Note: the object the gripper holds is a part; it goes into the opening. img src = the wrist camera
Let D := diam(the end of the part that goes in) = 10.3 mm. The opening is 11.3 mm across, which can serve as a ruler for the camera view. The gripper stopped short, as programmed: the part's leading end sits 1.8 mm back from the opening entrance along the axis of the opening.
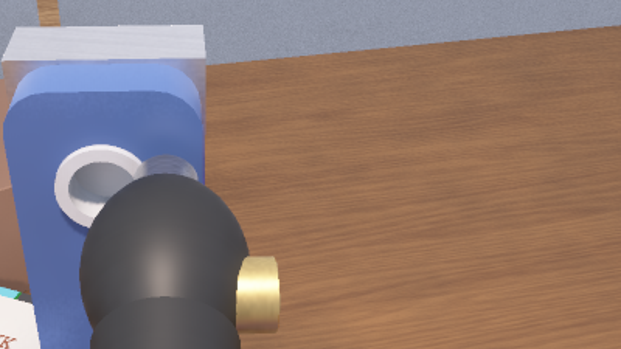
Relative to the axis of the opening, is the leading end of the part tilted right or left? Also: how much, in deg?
0 degrees
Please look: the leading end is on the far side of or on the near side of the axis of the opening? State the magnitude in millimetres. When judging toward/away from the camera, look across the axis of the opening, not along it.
near side, 4.2 mm
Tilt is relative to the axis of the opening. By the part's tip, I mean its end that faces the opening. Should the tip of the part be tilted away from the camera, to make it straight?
Yes
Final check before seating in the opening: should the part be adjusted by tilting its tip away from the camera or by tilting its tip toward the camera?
It should be adjusted by tilting its tip 3° away from the camera.
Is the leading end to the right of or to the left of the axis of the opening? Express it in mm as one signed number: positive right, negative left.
9.9
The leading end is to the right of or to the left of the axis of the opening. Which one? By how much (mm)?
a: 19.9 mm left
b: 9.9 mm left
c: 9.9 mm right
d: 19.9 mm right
c
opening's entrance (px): (103, 191)
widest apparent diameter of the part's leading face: 61 px
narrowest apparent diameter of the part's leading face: 49 px
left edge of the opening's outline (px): (68, 188)
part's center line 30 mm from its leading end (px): (165, 318)
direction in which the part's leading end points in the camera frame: [-0.02, -0.64, 0.77]
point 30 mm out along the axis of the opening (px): (86, 319)
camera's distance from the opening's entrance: 12.1 cm
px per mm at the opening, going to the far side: 5.1
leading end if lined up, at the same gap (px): (102, 197)
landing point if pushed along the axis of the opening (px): (165, 174)
